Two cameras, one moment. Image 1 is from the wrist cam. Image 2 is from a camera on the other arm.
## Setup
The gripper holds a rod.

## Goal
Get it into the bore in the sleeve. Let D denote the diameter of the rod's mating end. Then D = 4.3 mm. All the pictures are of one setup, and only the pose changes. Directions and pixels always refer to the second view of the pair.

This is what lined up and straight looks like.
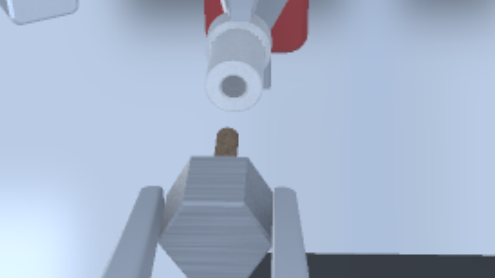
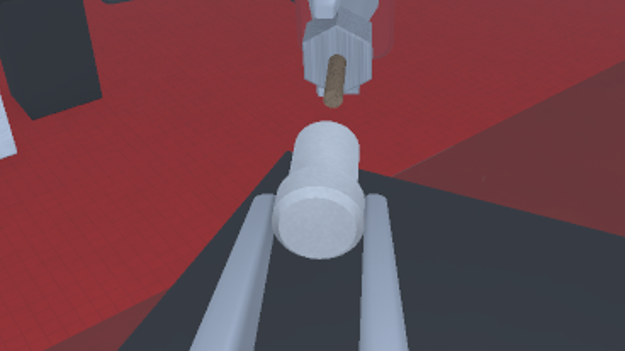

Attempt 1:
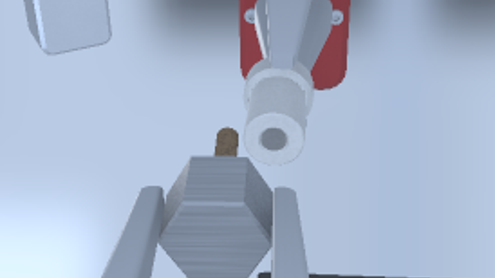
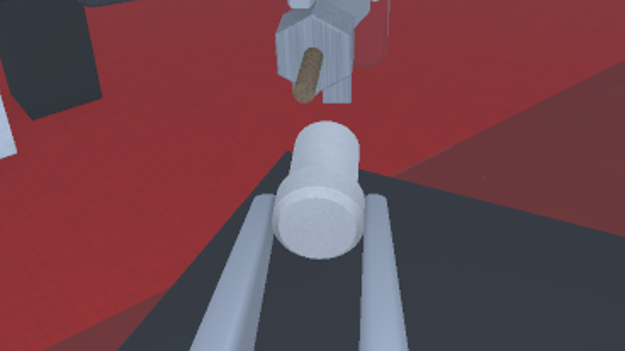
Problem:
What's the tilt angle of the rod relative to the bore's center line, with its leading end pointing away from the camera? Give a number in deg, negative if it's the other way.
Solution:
-2
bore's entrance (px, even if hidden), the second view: (327, 147)

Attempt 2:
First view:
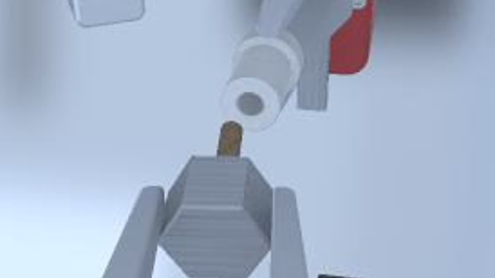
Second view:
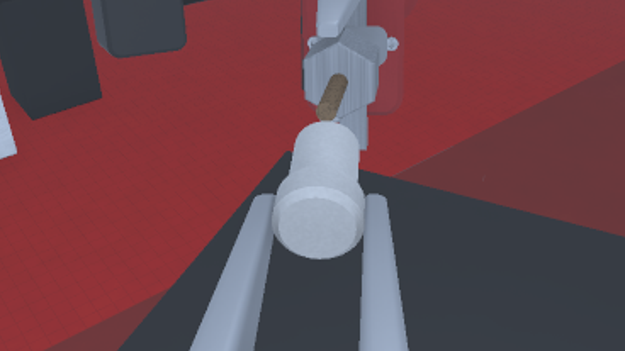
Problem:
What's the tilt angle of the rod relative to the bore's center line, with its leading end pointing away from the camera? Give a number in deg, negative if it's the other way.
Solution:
-7
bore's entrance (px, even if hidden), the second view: (327, 147)

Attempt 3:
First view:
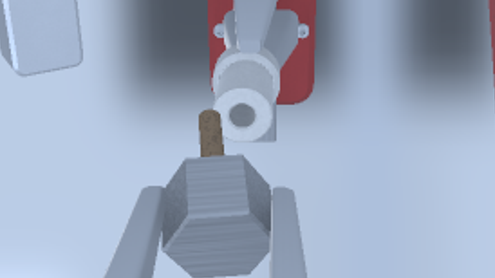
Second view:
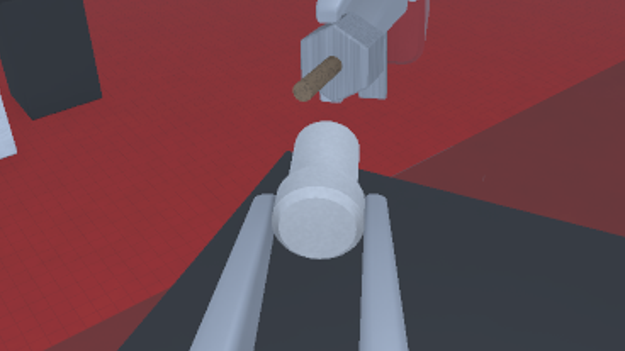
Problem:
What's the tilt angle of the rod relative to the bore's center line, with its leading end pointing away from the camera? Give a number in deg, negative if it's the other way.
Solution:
-5
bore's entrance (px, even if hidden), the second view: (327, 147)

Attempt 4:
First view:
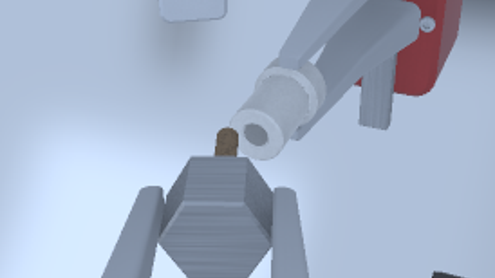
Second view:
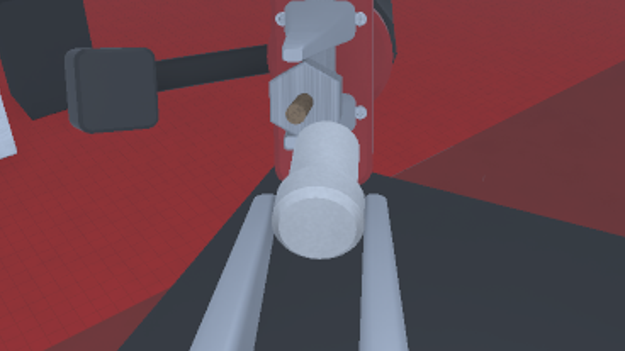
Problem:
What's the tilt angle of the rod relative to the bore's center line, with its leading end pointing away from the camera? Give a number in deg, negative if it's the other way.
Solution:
-21
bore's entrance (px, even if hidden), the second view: (327, 147)

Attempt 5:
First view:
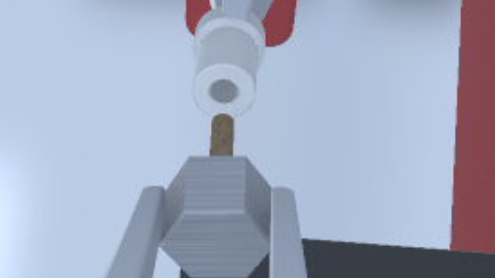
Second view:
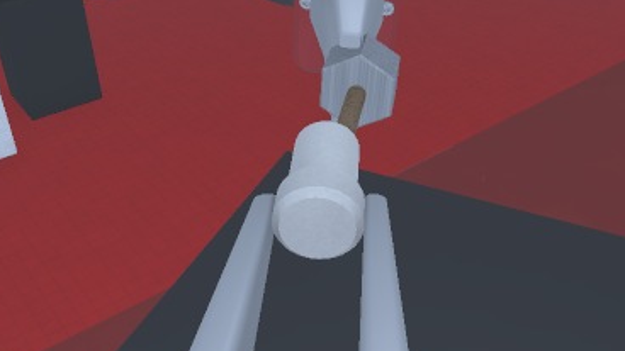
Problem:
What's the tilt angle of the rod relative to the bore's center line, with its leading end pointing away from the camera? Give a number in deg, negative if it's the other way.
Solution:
-1
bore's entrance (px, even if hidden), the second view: (327, 147)
